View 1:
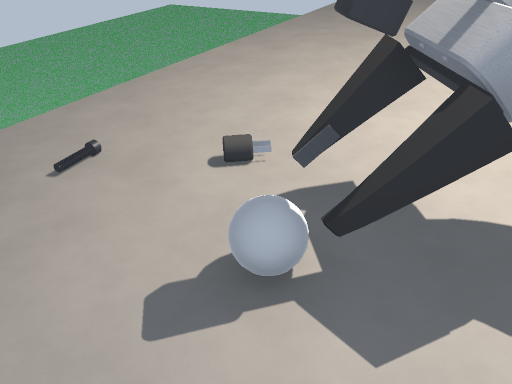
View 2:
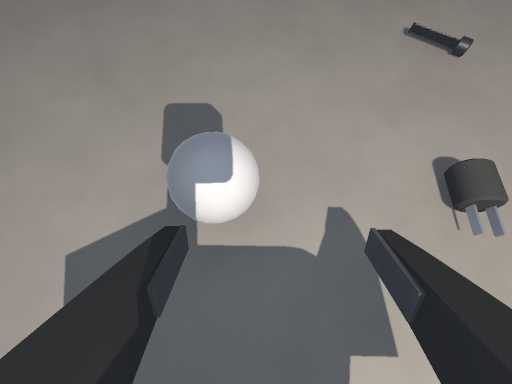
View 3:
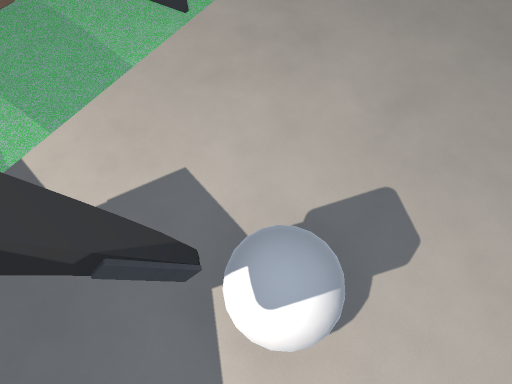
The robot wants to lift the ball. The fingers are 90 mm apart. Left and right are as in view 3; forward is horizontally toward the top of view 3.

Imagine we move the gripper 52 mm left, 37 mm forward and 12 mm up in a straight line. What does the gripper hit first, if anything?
Nothing
